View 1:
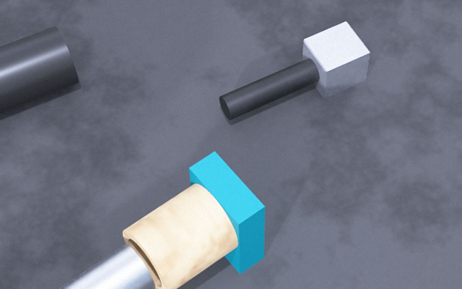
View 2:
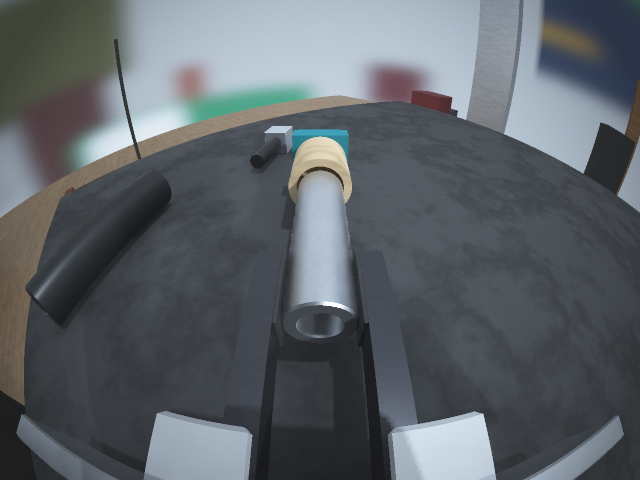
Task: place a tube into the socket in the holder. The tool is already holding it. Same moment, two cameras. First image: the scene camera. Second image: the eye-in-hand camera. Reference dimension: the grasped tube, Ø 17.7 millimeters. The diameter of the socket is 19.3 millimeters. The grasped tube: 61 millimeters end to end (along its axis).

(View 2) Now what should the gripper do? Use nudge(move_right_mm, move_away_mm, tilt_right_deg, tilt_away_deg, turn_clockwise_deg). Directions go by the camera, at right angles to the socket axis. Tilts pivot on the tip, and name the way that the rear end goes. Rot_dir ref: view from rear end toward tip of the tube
nudge(-0.1, -0.1, 0, 0, 0)

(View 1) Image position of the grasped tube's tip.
(140, 266)

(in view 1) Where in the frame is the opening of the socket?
(144, 263)

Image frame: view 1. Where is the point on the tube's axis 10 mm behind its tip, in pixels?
(115, 283)

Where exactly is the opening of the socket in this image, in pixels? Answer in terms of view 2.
(320, 188)

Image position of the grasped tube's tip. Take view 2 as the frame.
(320, 190)

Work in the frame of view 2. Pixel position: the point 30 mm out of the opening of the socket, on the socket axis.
(320, 233)

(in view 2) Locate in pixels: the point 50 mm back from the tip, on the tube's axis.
(320, 289)

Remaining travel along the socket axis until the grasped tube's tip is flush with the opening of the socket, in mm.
2.0 mm

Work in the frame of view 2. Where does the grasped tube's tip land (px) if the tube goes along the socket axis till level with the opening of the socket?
(320, 188)

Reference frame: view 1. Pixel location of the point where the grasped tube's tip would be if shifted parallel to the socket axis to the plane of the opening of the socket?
(145, 263)
